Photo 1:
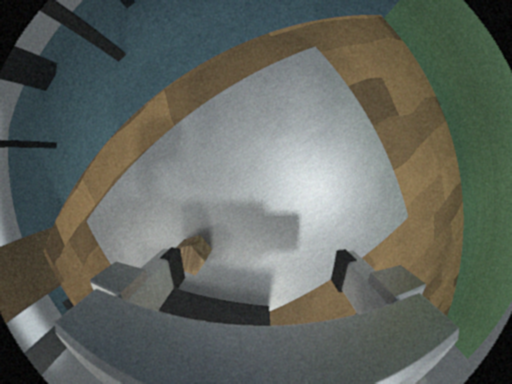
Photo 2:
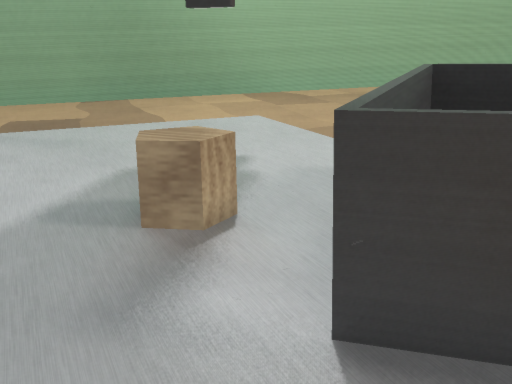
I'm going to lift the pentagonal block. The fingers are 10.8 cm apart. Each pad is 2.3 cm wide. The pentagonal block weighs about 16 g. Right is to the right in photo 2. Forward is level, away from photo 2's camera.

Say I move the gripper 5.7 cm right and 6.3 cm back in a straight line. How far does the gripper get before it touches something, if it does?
All the way
